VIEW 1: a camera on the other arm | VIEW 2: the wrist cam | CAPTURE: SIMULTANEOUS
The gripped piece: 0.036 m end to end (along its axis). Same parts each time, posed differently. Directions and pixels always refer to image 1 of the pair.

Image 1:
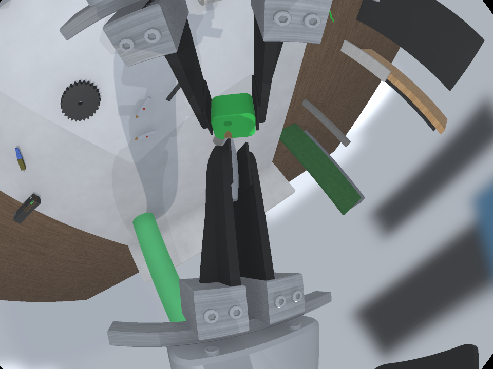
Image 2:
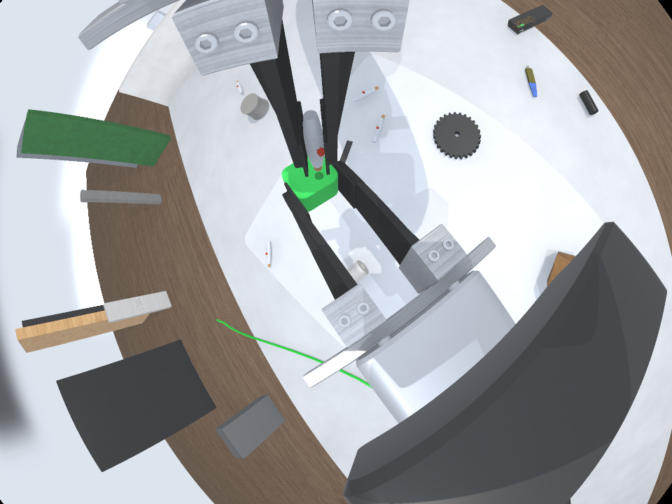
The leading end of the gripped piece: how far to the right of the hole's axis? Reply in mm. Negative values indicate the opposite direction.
0
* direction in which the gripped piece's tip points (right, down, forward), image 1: [-0.08, -0.93, 0.36]

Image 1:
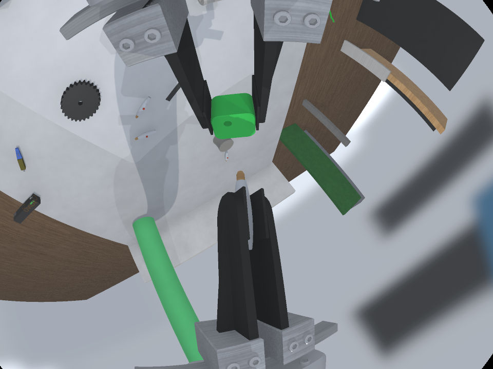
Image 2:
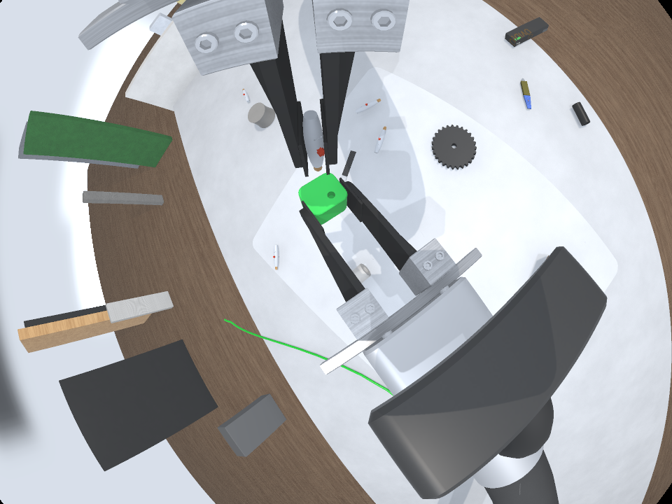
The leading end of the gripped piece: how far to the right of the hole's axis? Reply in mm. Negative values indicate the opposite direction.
5
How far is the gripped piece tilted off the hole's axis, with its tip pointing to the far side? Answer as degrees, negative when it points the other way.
0
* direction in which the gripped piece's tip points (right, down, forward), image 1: [-0.08, -0.93, 0.36]

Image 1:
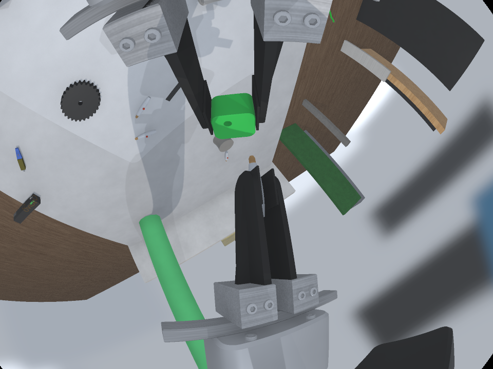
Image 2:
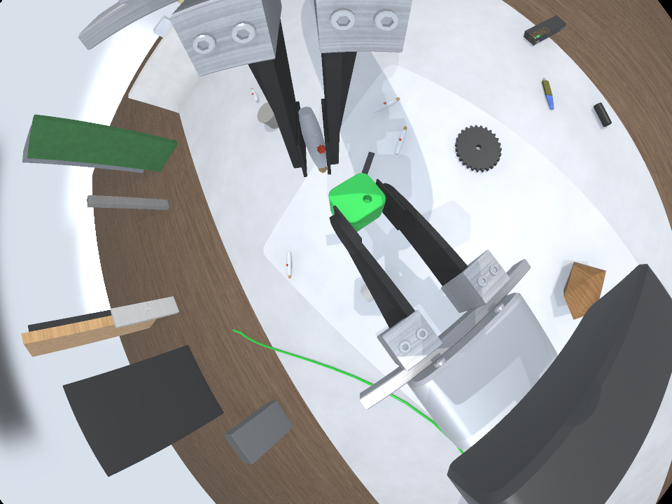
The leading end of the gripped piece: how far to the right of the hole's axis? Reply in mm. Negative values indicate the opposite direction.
11
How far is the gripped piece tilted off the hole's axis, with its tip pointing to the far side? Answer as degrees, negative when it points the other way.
-7
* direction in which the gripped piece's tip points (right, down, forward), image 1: [-0.12, -0.96, 0.25]
